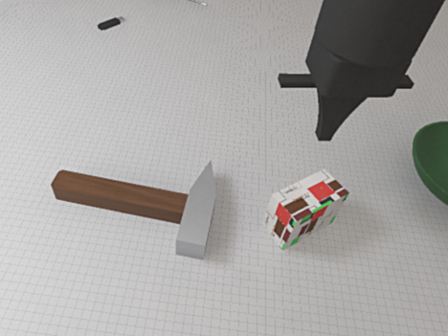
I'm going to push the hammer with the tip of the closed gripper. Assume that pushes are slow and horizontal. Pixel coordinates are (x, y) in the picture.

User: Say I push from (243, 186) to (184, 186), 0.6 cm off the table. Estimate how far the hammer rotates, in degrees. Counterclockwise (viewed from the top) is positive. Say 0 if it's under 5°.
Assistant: 35
